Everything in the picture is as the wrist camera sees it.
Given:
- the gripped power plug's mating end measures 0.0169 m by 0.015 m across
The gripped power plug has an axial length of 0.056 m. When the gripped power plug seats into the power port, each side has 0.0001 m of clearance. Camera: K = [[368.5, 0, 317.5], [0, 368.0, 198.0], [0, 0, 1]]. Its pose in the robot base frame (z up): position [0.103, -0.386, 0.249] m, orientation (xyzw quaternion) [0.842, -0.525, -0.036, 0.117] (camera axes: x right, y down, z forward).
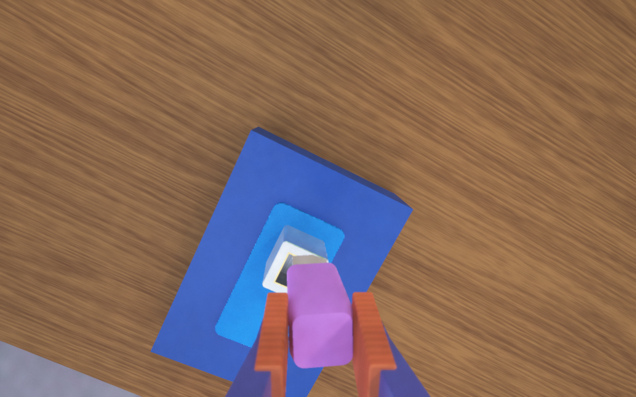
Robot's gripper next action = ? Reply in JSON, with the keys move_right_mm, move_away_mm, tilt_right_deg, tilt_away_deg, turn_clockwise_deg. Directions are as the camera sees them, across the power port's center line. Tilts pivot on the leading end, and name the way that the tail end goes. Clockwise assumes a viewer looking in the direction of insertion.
{"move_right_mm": -6.9, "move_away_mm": 12.2, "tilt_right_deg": -2, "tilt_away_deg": 4, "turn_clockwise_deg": 28}
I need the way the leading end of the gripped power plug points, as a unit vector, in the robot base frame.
[-0.08, -0.01, -1.00]
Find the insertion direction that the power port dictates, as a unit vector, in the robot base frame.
[0.00, 0.00, -1.00]
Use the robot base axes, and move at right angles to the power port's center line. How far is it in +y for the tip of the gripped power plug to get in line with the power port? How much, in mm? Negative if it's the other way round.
0
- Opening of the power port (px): (295, 273)
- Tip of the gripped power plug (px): (309, 273)
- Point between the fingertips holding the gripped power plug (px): (319, 320)
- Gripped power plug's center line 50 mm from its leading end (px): (321, 330)
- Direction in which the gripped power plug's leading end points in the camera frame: [-0.09, -0.16, 0.98]
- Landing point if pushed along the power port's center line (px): (307, 250)
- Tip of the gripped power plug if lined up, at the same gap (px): (295, 298)
